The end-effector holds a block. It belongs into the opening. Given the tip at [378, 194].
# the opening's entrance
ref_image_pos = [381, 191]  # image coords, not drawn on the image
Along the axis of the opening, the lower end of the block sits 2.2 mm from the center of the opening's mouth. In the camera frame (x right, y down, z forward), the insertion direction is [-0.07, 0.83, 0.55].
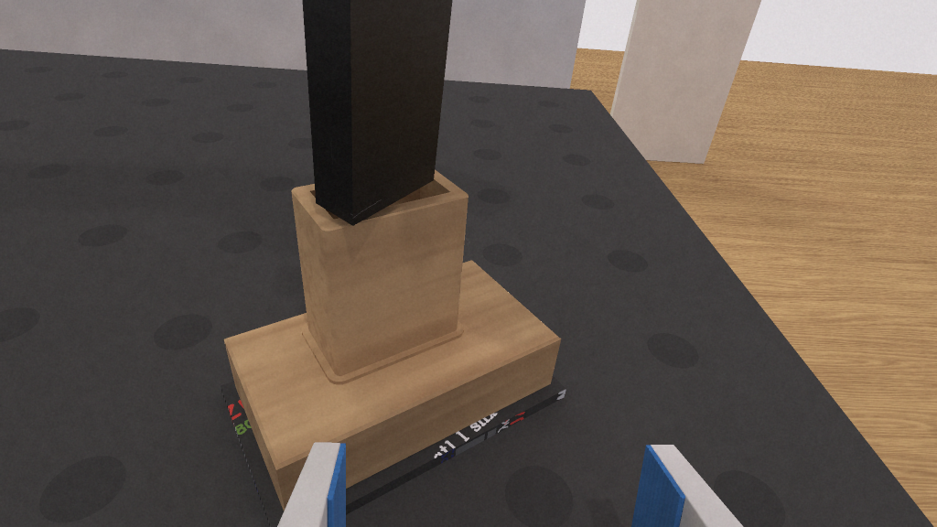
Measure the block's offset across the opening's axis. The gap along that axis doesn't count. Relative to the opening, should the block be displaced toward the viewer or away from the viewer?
Away from the viewer

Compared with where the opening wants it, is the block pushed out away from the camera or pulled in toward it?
Pulled in

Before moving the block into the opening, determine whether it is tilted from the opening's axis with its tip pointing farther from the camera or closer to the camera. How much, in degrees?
farther, 6°

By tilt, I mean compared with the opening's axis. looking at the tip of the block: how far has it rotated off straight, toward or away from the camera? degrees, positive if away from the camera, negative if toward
+6°

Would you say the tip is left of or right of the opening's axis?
left

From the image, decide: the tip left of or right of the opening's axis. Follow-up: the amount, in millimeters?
left, 0.9 mm

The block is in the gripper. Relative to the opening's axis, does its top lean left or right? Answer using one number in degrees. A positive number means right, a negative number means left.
2

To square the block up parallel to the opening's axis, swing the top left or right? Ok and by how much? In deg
left, 2°

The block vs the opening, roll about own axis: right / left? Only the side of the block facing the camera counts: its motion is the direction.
right

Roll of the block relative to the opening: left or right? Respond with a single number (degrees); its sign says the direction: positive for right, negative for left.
20

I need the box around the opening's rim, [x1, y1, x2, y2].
[309, 169, 450, 219]

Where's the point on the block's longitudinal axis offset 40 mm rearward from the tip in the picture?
[382, 16]

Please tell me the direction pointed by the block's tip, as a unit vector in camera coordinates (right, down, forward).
[-0.13, 0.76, 0.63]

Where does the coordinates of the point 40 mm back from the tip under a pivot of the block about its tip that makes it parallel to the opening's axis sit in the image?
[373, 10]

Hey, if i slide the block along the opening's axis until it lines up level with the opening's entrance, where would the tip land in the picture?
[378, 202]
